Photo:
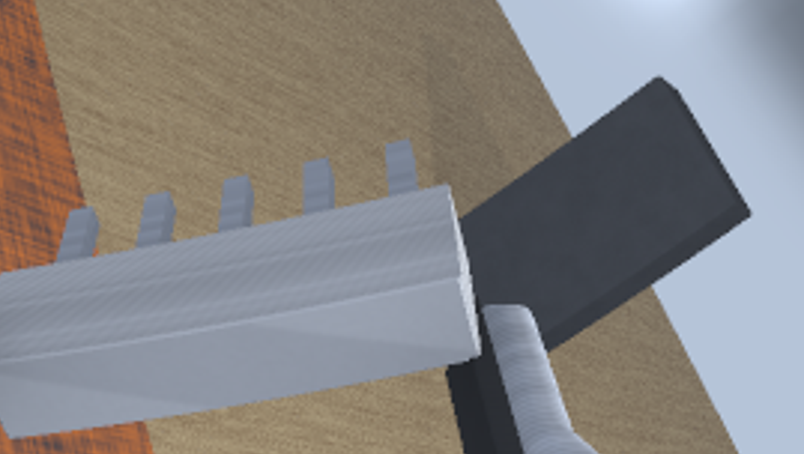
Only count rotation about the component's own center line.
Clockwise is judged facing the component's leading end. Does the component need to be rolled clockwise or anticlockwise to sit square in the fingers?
anticlockwise
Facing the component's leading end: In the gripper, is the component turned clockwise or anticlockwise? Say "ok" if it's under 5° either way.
clockwise
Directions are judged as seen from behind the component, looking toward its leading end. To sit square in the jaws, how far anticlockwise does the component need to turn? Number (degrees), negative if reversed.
-16
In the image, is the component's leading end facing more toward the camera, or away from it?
away
